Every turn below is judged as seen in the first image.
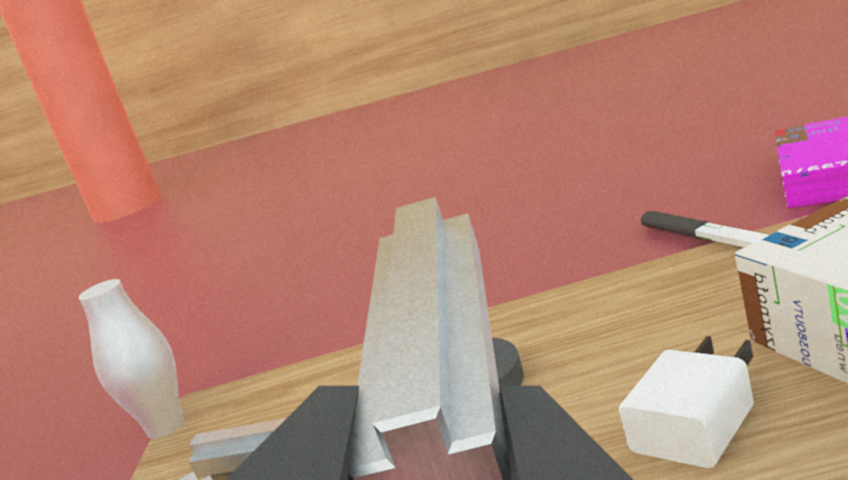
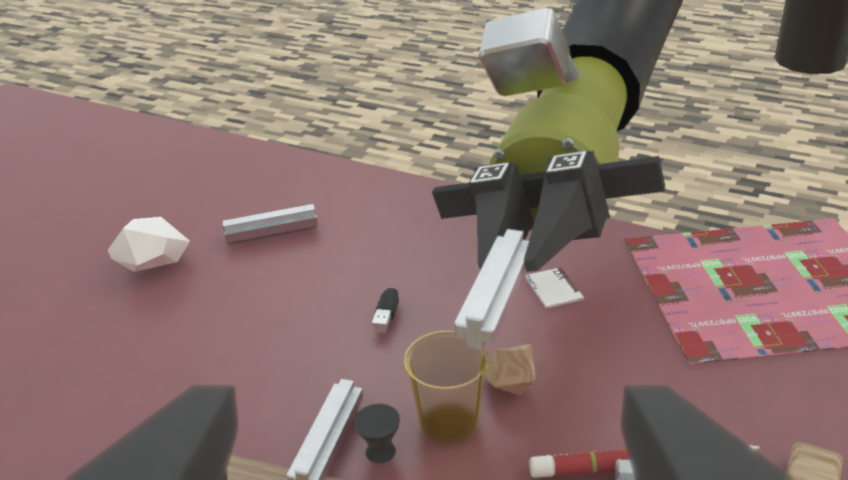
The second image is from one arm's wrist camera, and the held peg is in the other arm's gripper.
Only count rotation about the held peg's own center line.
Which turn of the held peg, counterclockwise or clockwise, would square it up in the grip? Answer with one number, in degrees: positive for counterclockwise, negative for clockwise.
-17
